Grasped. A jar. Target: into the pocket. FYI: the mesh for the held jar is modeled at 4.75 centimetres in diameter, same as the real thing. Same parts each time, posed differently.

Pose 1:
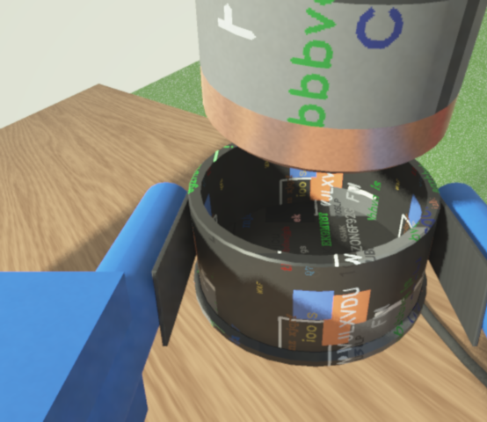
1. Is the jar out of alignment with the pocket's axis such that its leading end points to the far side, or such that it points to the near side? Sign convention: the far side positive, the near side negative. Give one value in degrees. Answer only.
5.7
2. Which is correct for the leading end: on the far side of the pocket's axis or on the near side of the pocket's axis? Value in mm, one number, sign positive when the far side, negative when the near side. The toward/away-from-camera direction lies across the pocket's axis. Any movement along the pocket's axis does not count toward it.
-2.0
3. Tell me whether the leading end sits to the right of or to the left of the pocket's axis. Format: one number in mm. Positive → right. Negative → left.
1.7
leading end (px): [324, 107]

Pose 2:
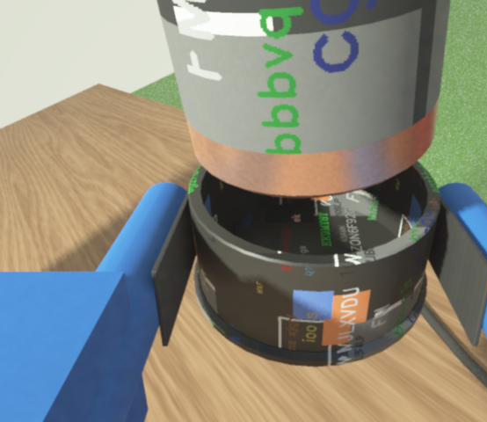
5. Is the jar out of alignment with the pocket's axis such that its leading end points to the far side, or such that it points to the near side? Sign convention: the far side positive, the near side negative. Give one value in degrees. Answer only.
3.0
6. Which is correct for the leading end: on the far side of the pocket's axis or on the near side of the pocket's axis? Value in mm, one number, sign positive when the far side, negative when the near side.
-3.8
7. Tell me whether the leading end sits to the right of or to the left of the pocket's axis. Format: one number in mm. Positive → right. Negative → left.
-0.7
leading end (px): [311, 133]

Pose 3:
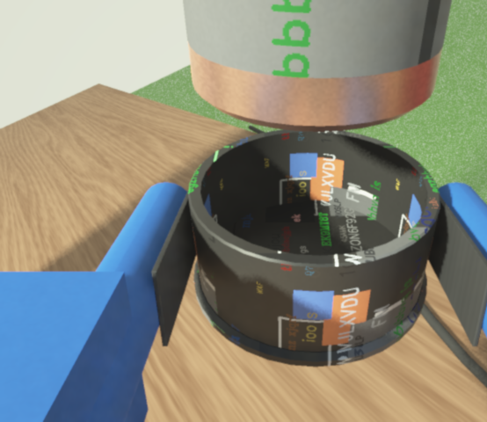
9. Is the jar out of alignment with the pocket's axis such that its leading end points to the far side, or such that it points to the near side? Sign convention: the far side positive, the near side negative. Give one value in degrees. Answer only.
0.0
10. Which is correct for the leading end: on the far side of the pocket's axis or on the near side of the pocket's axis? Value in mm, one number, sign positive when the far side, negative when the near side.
2.2
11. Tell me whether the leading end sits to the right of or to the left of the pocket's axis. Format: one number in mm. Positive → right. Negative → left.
-1.0
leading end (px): [312, 83]

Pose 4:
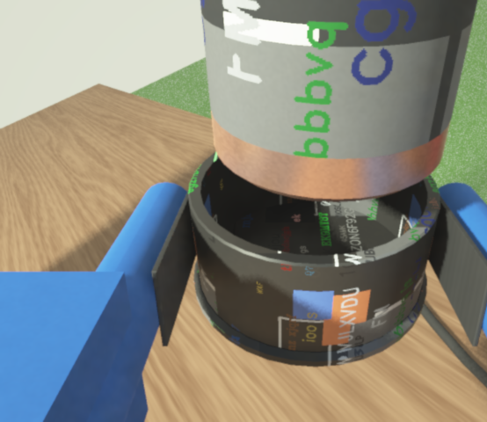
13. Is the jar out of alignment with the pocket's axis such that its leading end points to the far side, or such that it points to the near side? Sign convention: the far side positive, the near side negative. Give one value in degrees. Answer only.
0.0
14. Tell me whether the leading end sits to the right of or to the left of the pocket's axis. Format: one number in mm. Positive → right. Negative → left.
2.6
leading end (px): [326, 144]

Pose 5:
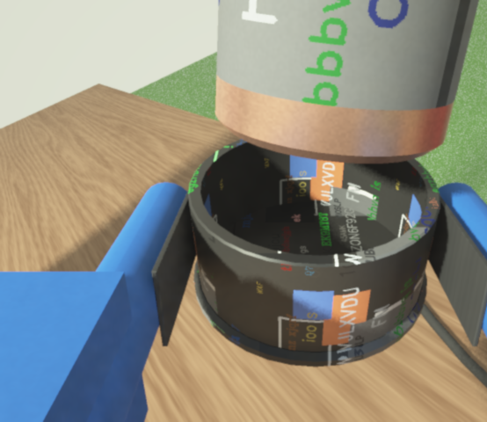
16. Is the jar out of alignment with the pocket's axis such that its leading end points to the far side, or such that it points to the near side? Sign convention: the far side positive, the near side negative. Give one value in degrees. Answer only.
-10.9
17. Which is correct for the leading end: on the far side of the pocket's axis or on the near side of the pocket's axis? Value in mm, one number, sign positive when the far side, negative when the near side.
1.5
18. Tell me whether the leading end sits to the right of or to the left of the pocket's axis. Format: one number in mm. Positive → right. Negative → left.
2.7
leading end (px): [327, 128]

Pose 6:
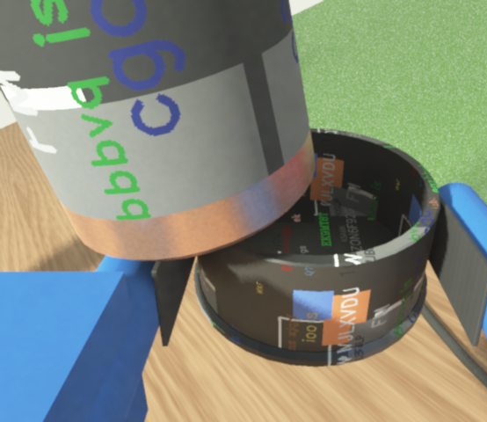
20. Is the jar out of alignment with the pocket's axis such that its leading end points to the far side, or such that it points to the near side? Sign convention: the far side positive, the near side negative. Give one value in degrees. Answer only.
-2.4
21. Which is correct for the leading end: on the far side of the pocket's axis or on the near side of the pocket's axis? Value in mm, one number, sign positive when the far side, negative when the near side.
-9.9
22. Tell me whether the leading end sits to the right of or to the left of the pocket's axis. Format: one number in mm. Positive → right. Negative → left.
-24.2
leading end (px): [198, 189]

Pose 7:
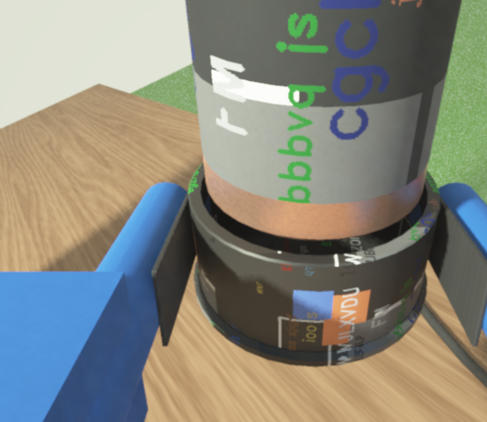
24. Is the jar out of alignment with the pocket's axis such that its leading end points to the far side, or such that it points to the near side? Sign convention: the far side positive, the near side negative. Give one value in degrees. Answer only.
0.0
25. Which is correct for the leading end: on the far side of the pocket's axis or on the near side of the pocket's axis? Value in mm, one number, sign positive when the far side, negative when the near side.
0.0
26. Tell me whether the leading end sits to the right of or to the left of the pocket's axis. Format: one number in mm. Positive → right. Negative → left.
0.0
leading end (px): [313, 179]
